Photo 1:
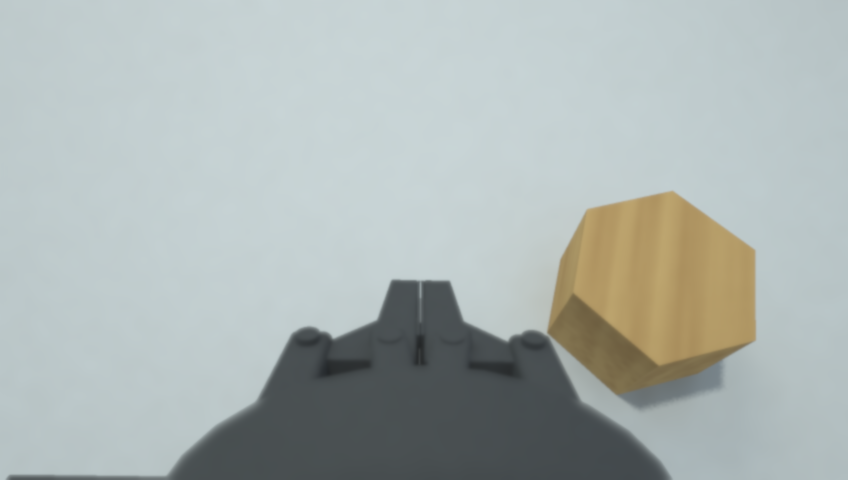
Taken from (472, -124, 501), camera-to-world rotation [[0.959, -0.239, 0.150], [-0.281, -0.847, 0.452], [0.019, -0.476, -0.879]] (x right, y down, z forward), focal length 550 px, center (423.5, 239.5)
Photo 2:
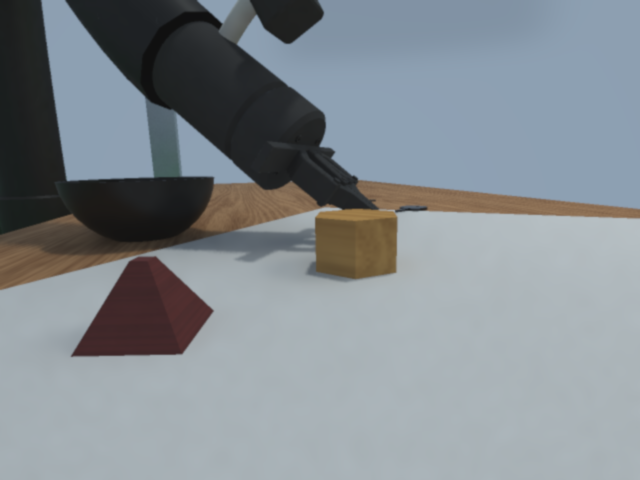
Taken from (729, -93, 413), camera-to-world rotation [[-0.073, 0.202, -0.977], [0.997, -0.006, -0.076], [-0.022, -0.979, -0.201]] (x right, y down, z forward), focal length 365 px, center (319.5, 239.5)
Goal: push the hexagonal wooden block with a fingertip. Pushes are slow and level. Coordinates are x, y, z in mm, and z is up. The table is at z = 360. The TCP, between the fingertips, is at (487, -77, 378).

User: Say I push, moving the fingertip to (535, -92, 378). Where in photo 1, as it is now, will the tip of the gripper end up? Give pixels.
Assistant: (629, 306)

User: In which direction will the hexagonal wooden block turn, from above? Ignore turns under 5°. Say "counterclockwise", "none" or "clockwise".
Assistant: counterclockwise
